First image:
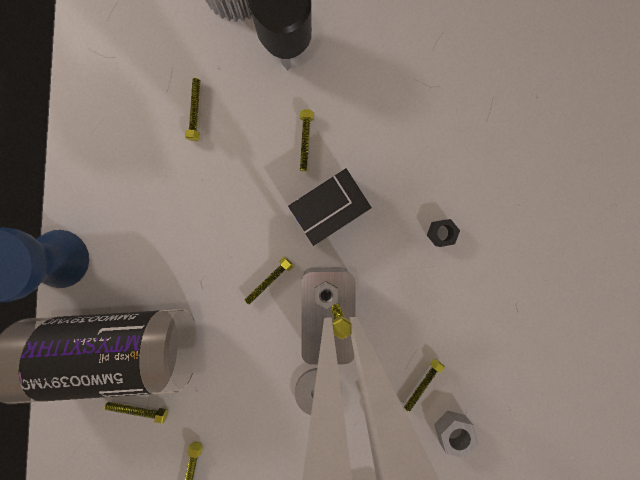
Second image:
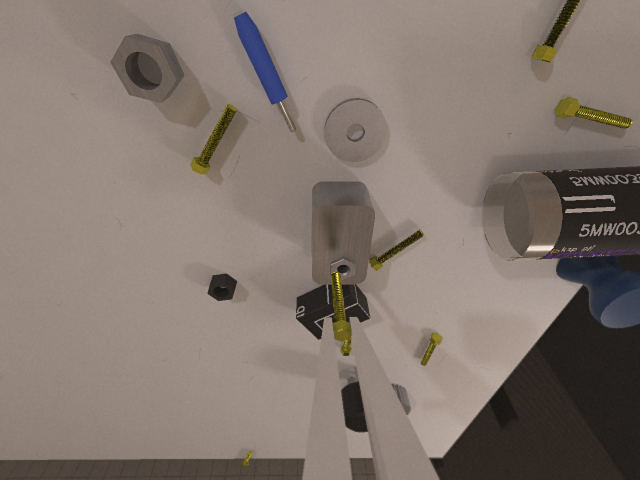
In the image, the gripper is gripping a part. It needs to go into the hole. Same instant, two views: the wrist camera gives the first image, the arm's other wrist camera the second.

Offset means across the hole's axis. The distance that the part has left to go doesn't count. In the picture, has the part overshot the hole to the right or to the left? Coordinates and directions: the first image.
It has overshot to the right.
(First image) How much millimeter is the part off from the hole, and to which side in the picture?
5.8 mm to the right
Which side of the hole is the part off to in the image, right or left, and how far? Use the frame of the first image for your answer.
Right, 5.8 mm
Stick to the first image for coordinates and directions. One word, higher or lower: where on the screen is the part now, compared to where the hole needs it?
lower
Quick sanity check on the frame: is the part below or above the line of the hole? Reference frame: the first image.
Below
